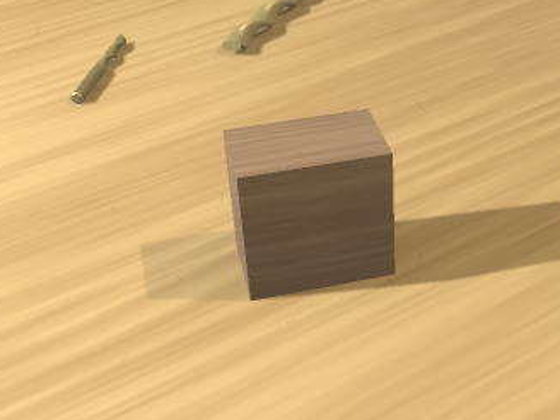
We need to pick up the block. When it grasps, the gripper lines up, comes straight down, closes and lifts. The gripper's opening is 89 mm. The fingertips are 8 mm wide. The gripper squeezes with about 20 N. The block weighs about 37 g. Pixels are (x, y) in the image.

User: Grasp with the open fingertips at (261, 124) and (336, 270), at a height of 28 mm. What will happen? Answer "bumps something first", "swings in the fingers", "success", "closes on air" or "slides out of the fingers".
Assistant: success
